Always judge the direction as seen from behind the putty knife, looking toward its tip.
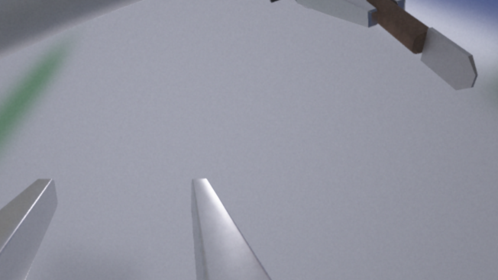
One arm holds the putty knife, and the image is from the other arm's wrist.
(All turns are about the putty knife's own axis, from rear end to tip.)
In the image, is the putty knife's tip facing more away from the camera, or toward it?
Toward
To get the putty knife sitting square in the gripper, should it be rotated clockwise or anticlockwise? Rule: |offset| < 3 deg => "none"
Clockwise
